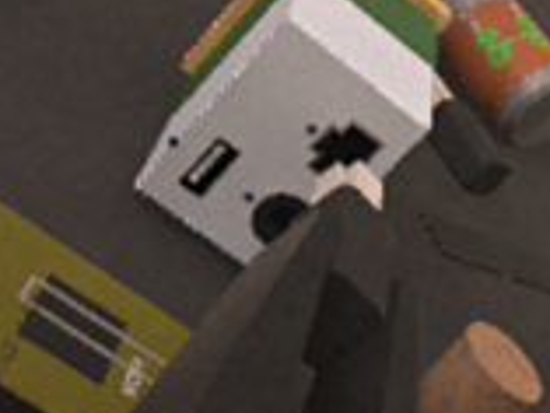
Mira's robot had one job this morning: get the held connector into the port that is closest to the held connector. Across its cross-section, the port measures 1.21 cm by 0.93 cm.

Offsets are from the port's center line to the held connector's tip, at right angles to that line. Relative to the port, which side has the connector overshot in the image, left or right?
Right
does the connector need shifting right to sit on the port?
no
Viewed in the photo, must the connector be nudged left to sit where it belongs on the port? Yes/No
Yes
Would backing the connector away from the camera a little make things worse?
Yes
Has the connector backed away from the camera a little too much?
Yes
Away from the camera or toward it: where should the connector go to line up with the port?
Toward it
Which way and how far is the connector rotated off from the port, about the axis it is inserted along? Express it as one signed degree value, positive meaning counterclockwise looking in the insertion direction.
-8.8°
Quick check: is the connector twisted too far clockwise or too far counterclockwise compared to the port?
clockwise
